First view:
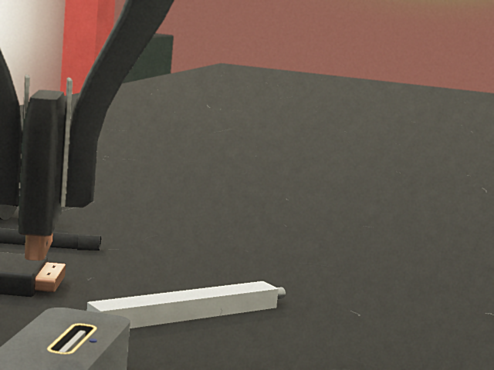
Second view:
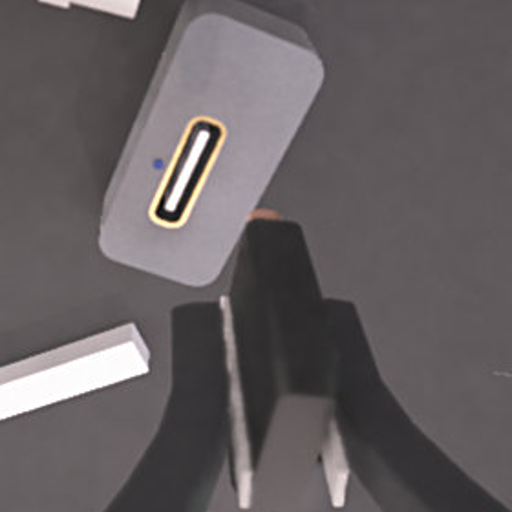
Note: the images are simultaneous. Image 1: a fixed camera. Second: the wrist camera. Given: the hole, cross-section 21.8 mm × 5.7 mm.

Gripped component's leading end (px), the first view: (38, 249)
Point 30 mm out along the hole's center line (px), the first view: (79, 230)
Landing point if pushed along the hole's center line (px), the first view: (34, 331)

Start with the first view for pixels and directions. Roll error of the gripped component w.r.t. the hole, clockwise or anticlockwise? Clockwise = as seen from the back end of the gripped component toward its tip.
Anticlockwise
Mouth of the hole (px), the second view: (186, 174)

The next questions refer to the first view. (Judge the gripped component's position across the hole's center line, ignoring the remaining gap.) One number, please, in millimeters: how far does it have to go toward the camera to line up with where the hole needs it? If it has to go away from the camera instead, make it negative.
+5 mm

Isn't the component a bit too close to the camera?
No
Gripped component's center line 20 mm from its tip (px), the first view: (42, 176)

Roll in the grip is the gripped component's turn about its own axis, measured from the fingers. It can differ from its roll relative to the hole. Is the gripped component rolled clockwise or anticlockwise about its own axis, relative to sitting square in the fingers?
Clockwise
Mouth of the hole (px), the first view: (72, 338)
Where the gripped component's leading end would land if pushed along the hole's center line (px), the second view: (239, 198)
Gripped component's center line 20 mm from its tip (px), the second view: (266, 342)
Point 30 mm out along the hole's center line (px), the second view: (193, 262)
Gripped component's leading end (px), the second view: (252, 265)
